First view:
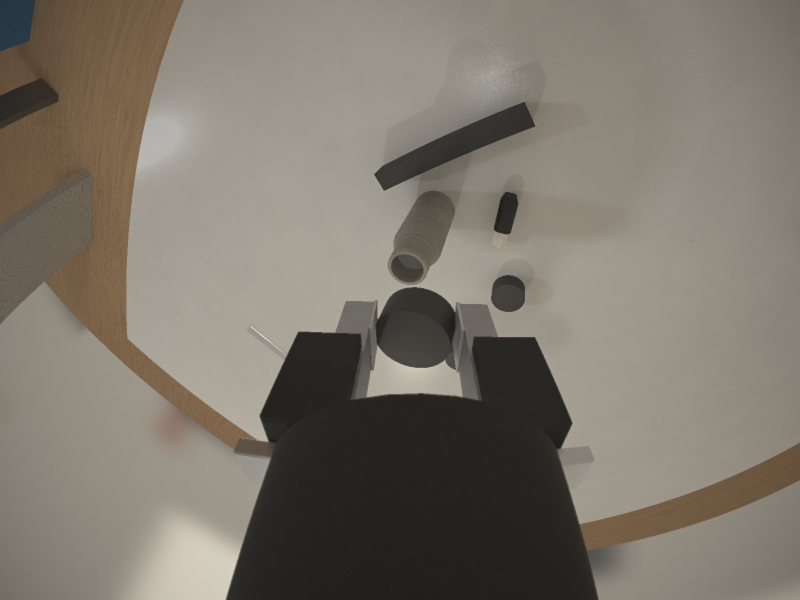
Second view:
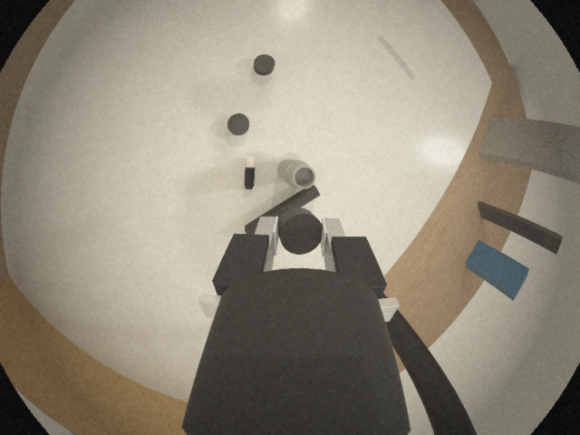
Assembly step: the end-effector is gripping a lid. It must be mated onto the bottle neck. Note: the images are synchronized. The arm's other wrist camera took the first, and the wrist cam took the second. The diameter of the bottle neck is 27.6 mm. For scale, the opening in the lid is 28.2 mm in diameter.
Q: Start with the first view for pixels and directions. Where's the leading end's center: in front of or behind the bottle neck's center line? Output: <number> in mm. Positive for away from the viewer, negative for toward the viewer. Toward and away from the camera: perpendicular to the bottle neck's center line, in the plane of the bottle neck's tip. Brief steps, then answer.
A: The first view: leading end at [420, 316], bottle neck at [407, 268]
The second view: leading end at [297, 227], bottle neck at [304, 177]
Let g be the gap along the axis, d the offset away from the first view's camera, and s the offset to the right in the first view
s ≈ 16.2 mm
In the first view it looks 16.6 mm out along the axis: 0.6 g + 0.8 d - 0.04 s = 16.6
In the second view it looks 37.7 mm across the axis (down is positive): -0.99 d + 0.14 s = 37.7
Solving: g = 76.5 mm, d = -35.8 mm
Final answer: -35.8

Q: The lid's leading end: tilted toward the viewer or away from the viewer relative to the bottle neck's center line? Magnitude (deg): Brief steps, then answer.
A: If it were straight, the lid would be seen about 43° from end-on
It's seen about 43° from end-on
Its back end leans 43 - 43 = 0°
Final answer: 0 degrees
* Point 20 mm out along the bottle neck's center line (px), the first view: [398, 286]
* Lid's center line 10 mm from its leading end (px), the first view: [414, 331]
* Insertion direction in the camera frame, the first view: [0.27, -0.62, 0.74]
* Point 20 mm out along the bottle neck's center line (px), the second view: [309, 179]
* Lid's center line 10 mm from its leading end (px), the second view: [300, 231]
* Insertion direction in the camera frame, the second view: [-0.19, -0.31, 0.93]
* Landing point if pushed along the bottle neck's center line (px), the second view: [282, 203]
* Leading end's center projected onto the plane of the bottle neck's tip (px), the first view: [448, 235]
